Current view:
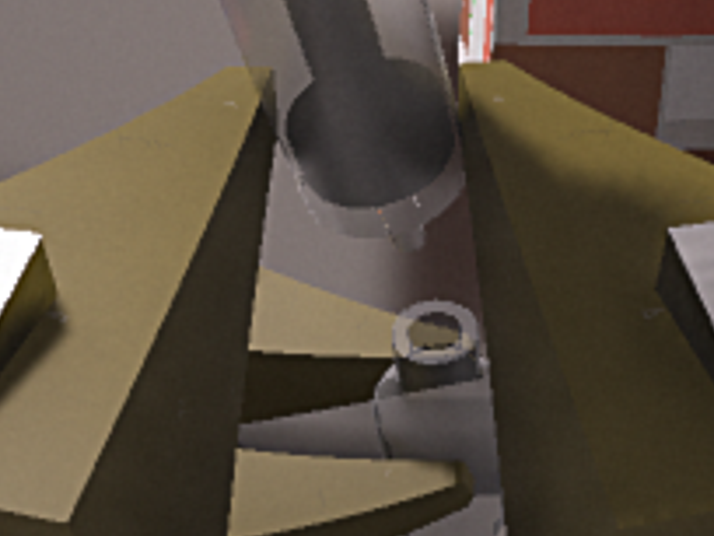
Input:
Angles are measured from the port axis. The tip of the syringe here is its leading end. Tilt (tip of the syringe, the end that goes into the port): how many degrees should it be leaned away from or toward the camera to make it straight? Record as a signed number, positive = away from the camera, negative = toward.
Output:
-6°

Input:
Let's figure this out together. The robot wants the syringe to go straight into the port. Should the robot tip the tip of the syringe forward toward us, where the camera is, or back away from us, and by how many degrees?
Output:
Forward toward us, 6 degrees.

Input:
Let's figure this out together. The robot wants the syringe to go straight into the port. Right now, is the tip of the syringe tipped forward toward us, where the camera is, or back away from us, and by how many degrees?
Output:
Back away from us, 6 degrees.

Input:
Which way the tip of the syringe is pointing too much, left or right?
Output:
It points too much to the right.

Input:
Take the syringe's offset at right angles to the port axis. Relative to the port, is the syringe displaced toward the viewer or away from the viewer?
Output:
Toward the viewer

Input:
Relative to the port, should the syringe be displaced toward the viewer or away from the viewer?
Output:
Away from the viewer

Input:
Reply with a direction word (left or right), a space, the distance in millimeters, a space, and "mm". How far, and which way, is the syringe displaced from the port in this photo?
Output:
left 2.1 mm

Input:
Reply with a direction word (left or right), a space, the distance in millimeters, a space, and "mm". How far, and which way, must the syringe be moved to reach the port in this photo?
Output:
right 2.1 mm

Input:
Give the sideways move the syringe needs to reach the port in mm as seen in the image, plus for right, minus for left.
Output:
+2.1 mm
